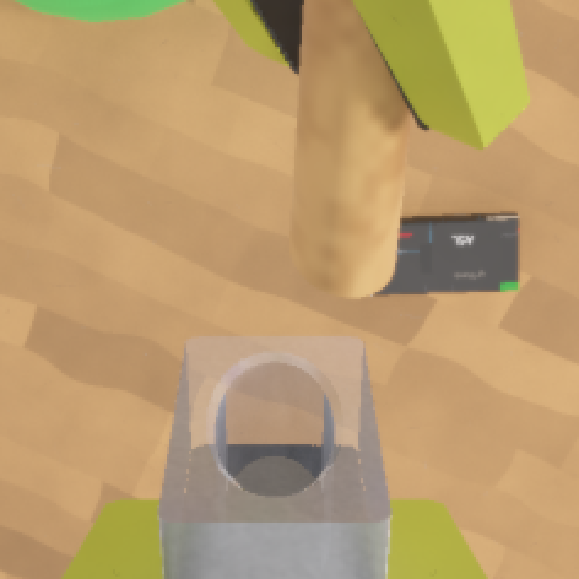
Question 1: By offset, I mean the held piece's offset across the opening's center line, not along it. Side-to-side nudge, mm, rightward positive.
-5.5 mm
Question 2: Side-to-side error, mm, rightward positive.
5.5 mm
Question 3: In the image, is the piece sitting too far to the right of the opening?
Yes
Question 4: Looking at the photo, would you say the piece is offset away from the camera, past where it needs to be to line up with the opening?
Yes
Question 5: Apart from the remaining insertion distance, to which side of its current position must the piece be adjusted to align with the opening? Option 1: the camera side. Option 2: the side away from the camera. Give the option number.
1
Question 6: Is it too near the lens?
No
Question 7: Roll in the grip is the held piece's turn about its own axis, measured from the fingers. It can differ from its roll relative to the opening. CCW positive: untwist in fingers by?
+31°
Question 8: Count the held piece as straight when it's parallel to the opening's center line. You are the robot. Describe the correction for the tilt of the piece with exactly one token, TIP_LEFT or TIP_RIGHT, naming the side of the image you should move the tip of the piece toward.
TIP_RIGHT
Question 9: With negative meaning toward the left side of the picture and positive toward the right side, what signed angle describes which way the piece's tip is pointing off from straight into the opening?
-3°
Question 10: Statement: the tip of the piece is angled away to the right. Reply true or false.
false
